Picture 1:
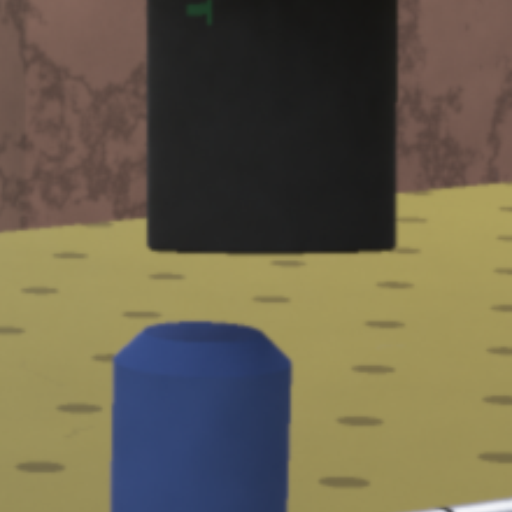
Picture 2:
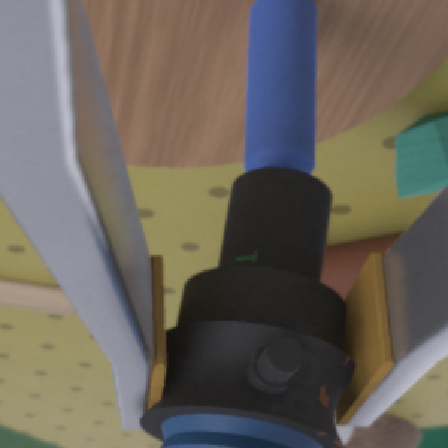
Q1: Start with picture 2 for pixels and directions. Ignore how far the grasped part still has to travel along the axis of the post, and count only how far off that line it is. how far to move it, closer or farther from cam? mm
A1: farther, 4.4 mm
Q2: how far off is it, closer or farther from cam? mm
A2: closer, 4.4 mm
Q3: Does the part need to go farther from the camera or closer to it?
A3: Farther from the camera, by 4.4 mm.
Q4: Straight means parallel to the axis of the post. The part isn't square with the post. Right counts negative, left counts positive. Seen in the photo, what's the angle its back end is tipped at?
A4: 7°
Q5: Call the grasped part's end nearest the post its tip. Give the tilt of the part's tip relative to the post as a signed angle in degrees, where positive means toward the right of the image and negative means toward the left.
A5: +7°
